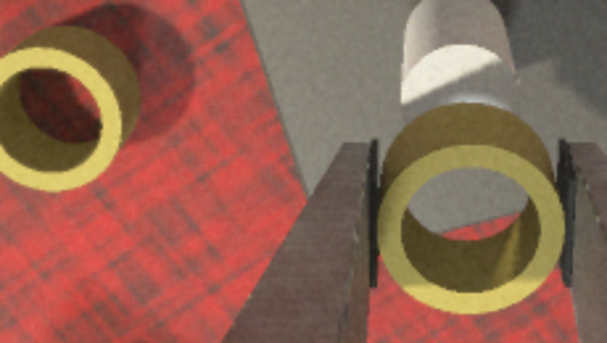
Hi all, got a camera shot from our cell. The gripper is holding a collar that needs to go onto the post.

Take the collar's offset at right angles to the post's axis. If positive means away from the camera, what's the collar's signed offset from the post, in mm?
+11.1 mm

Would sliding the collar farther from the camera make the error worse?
Yes

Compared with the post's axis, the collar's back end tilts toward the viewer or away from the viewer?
Away

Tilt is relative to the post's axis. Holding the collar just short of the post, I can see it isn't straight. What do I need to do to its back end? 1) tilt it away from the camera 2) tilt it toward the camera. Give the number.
2
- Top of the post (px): [460, 103]
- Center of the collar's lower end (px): [466, 182]
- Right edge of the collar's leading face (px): [553, 175]
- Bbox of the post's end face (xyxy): [401, 45, 520, 160]
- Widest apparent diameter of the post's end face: 121 px
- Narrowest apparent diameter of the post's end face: 115 px
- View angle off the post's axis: 17°
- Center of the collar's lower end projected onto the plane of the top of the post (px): [466, 177]
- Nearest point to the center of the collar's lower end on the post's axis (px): [461, 108]
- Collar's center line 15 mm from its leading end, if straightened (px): [469, 221]
